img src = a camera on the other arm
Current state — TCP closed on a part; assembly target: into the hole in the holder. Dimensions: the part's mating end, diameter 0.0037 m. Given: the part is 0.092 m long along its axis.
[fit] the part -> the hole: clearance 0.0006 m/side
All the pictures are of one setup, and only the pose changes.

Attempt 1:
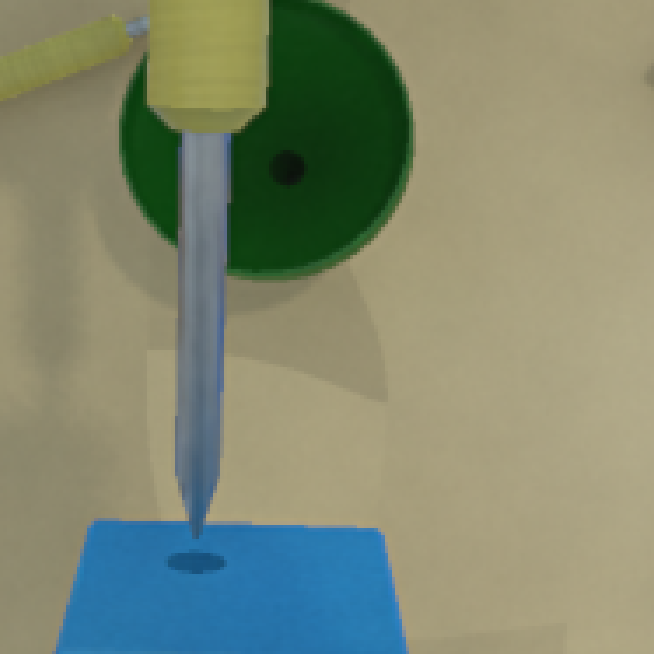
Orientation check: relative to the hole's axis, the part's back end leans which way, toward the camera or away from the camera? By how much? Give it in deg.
0°
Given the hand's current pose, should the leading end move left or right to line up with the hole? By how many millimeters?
0.0 mm
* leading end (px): [196, 536]
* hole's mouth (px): [195, 562]
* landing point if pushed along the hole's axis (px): [195, 562]

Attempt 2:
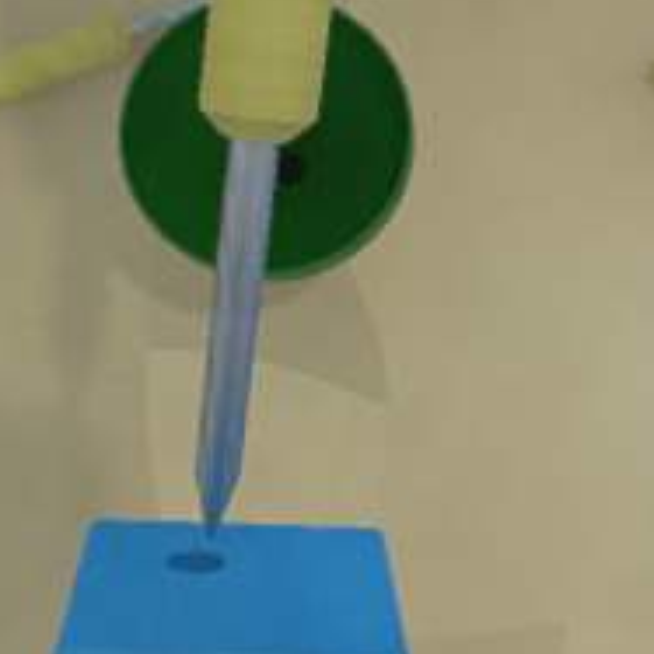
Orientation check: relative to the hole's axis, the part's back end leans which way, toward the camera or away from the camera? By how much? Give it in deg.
toward, 2°
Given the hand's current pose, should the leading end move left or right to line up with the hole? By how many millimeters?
left, 1.2 mm
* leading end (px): [210, 537]
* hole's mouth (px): [195, 562]
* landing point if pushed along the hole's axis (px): [209, 557]

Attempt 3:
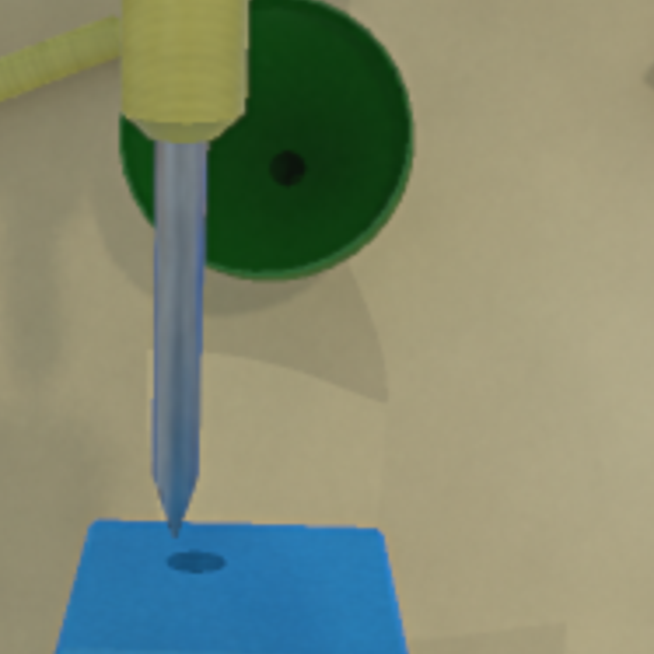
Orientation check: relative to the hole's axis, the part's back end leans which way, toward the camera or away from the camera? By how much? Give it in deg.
toward, 8°
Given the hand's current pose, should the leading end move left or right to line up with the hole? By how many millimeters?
right, 1.8 mm
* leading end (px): [174, 536]
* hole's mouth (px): [195, 562]
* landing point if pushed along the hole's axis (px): [174, 568]

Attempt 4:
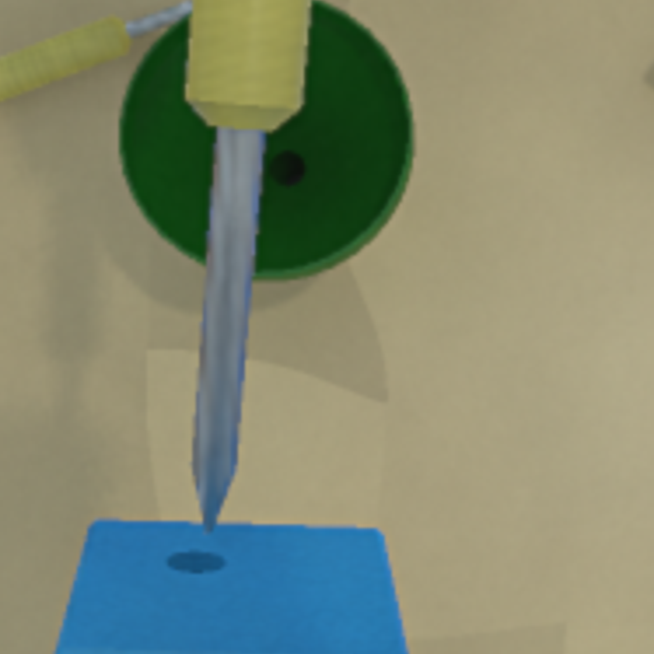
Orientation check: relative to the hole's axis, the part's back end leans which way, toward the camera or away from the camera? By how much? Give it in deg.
away, 3°
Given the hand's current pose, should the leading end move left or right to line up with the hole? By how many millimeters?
left, 1.0 mm
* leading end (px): [208, 532]
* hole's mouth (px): [195, 562]
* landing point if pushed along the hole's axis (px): [208, 558]

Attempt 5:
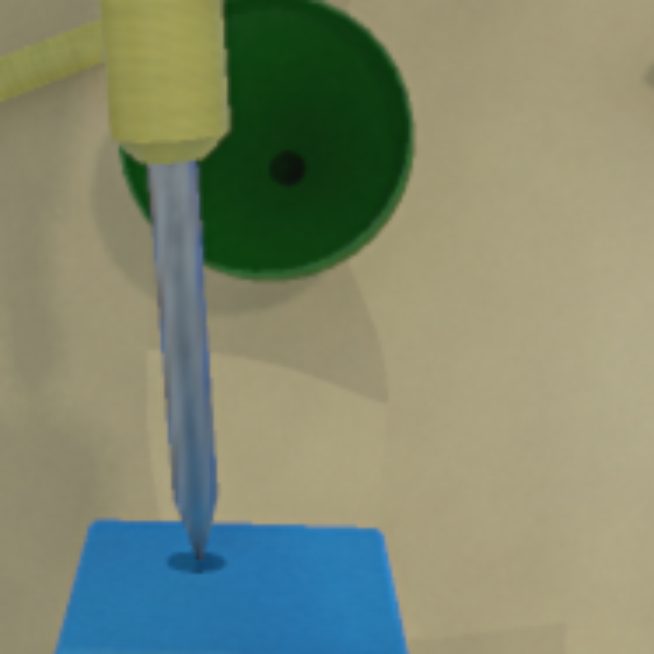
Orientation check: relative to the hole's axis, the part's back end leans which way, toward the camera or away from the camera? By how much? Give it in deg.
toward, 2°
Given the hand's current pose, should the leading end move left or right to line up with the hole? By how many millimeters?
left, 0.3 mm
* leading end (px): [200, 558]
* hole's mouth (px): [195, 562]
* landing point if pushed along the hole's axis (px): [200, 560]

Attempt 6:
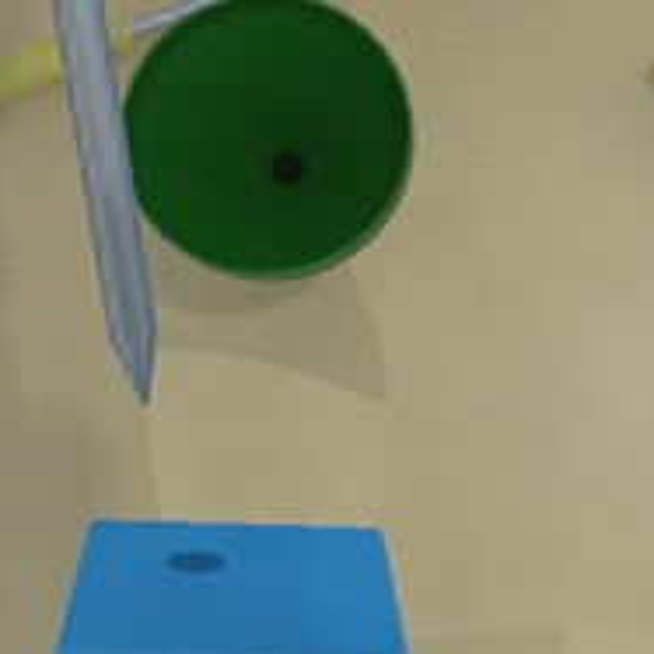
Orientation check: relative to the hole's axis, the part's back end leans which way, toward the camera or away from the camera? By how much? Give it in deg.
away, 1°
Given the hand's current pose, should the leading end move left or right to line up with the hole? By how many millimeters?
right, 4.3 mm
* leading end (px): [145, 403]
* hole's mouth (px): [195, 562]
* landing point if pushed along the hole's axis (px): [143, 578]

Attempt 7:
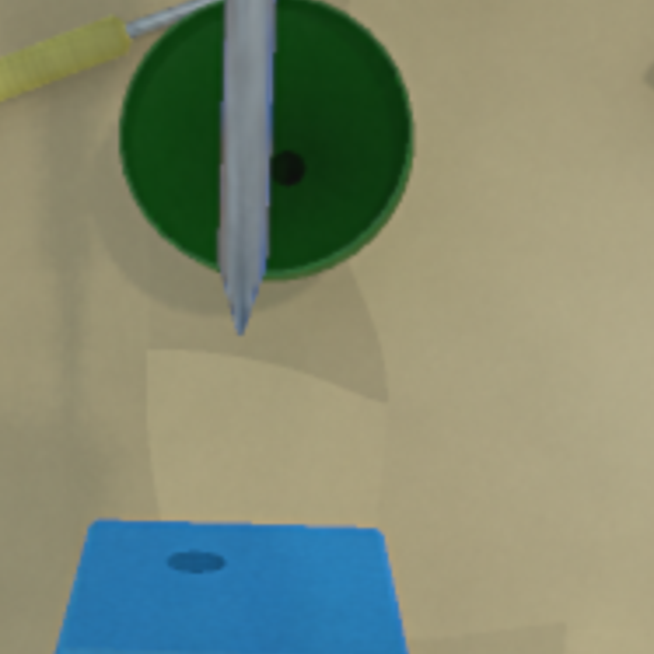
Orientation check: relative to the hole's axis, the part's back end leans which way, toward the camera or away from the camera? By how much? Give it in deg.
0°
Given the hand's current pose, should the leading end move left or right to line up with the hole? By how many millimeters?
left, 3.1 mm
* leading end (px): [240, 334]
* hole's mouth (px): [195, 562]
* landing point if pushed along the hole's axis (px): [233, 563]

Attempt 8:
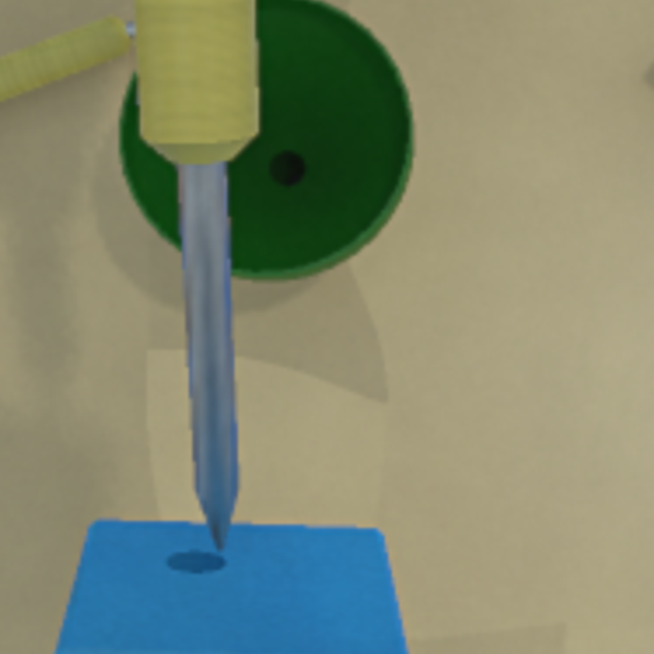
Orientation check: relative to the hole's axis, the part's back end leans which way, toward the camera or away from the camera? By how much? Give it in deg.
toward, 5°
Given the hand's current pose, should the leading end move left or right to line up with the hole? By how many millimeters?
left, 2.0 mm
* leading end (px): [220, 549]
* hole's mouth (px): [195, 562]
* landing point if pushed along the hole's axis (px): [220, 551]
